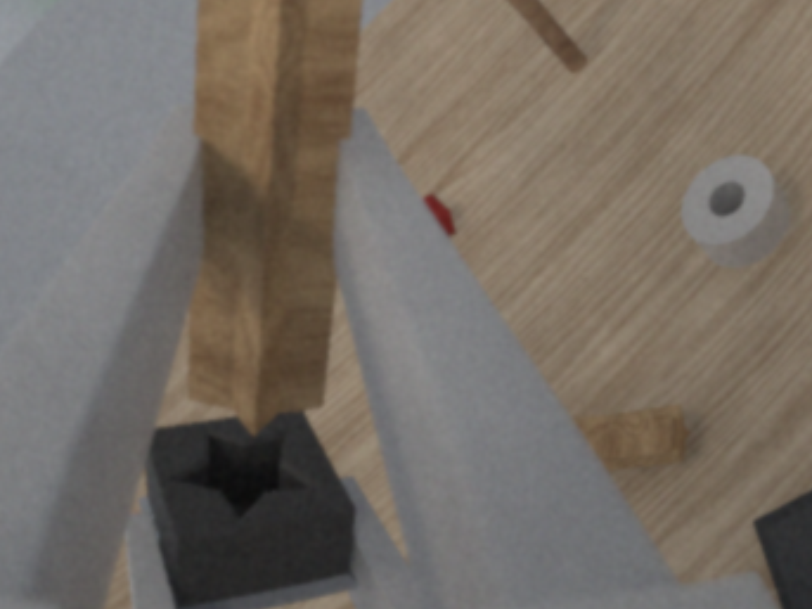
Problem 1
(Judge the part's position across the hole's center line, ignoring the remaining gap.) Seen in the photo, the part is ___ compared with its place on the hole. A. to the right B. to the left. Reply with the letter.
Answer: A

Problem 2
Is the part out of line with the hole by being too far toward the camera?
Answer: Yes

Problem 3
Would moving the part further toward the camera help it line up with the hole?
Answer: No

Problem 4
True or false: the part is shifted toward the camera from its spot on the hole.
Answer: True
